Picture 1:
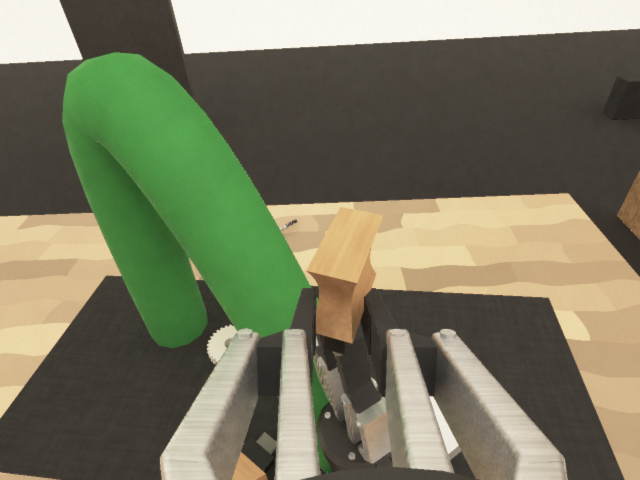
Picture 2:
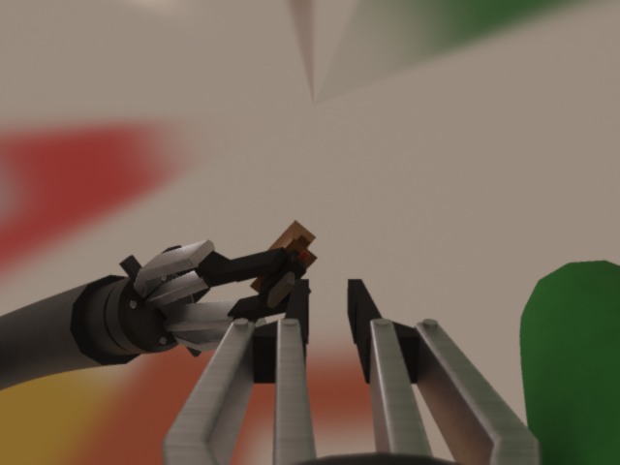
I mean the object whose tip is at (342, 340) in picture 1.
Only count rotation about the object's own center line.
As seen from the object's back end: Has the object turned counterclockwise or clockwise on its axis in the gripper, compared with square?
clockwise
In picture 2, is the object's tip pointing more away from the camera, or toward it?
toward
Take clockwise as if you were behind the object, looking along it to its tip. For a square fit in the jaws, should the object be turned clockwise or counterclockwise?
counterclockwise
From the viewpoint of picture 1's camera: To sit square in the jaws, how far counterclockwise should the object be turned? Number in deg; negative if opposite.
+19
